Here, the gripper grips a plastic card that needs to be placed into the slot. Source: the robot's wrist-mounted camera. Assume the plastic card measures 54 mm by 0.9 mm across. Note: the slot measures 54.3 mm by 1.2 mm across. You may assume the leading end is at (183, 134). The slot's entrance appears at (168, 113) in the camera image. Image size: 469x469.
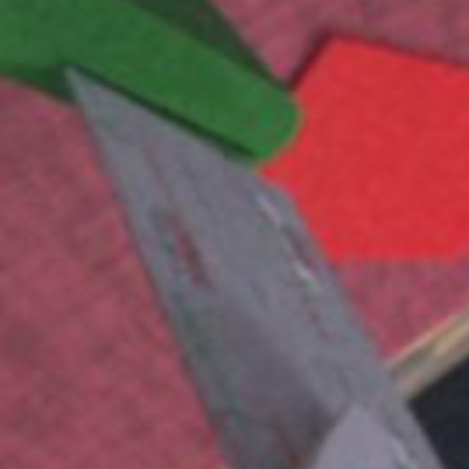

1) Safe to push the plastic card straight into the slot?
No. Tilt the plastic card's tail end 7° to the right and 9° away from the viewer, pivoting on its leading end. Then guide it straight in.
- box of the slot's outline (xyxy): [62, 61, 253, 155]
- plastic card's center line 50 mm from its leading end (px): (302, 369)
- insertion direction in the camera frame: [-0.56, -0.75, 0.36]
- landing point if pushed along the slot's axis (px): (168, 113)
